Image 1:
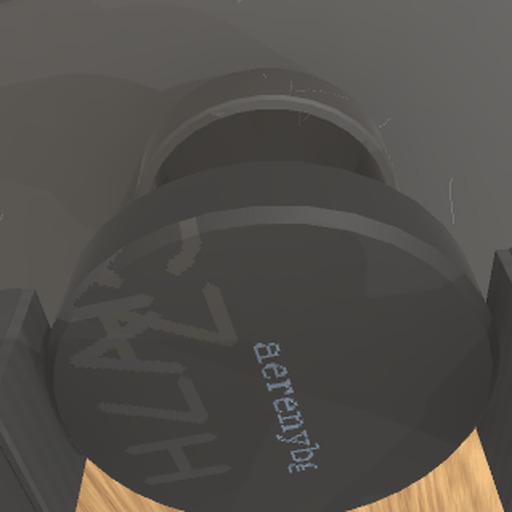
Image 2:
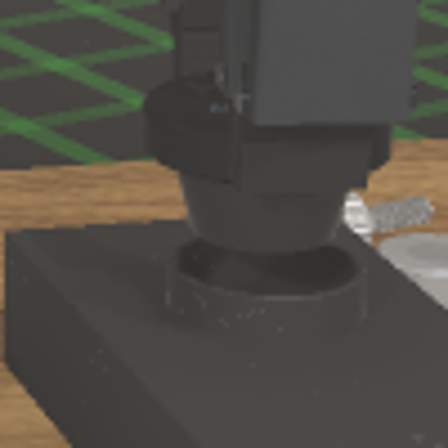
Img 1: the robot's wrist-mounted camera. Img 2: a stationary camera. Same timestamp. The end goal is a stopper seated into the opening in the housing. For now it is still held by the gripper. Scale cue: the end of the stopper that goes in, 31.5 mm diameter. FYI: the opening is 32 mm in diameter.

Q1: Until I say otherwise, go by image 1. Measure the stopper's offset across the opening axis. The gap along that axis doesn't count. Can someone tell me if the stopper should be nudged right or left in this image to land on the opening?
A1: It should be nudged right.

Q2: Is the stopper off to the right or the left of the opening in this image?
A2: The left

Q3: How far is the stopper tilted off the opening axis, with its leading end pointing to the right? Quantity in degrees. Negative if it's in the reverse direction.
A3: 1

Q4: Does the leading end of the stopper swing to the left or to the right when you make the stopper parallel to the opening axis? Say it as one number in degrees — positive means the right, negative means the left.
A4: -1

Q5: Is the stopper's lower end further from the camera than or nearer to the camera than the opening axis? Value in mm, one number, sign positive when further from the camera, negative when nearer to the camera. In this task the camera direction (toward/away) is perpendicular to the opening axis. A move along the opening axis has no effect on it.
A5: 1

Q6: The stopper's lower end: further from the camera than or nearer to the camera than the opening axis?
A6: further

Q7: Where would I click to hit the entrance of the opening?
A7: [268, 225]

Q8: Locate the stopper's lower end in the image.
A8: [265, 258]

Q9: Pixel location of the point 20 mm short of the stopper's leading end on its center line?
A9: [271, 375]

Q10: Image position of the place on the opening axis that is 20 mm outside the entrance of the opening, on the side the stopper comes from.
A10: [277, 327]

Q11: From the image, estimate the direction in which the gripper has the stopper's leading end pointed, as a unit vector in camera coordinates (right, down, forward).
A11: [-0.02, -0.65, 0.76]

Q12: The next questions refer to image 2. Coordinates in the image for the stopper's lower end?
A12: [262, 230]

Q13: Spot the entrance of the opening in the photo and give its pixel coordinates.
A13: [266, 263]

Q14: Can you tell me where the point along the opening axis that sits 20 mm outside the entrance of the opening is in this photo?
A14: [271, 157]

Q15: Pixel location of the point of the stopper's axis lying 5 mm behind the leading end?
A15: [263, 203]

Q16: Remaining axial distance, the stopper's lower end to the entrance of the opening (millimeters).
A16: 6 mm

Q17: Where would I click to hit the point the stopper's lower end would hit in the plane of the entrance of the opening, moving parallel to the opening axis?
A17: [261, 261]

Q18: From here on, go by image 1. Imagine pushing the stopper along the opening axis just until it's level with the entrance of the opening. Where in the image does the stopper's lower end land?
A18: [263, 231]
